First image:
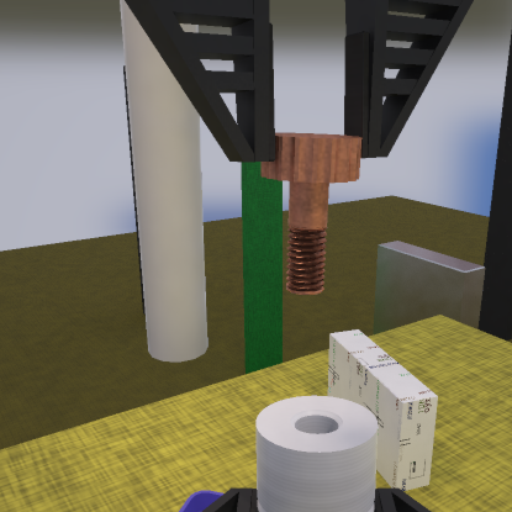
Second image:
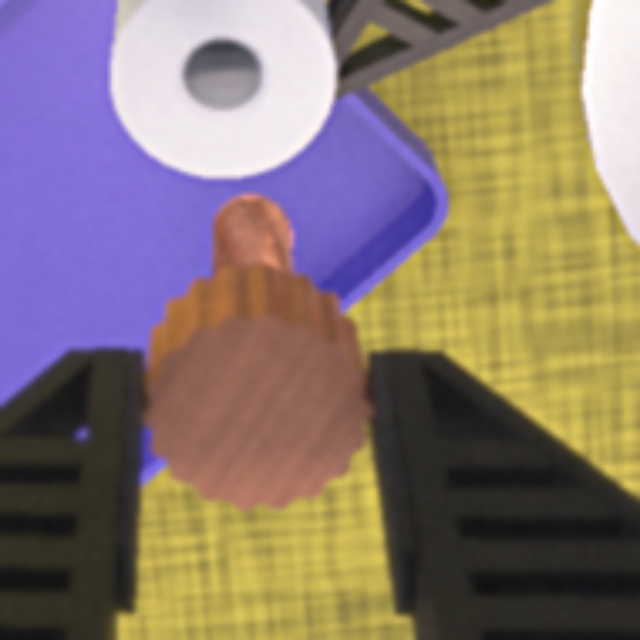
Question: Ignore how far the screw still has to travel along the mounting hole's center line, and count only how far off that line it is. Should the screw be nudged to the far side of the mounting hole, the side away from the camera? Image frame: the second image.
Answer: No
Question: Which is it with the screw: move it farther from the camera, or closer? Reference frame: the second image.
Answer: Move it closer to the camera, 0.9 mm.
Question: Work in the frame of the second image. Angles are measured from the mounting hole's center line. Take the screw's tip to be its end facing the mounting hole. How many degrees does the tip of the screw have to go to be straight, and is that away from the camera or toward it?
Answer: 3°, toward the camera
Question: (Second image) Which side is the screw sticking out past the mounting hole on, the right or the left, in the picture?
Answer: right
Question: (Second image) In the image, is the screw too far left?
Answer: No
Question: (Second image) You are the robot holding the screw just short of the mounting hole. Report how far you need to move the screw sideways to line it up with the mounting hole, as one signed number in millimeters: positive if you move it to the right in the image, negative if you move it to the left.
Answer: -1.9 mm
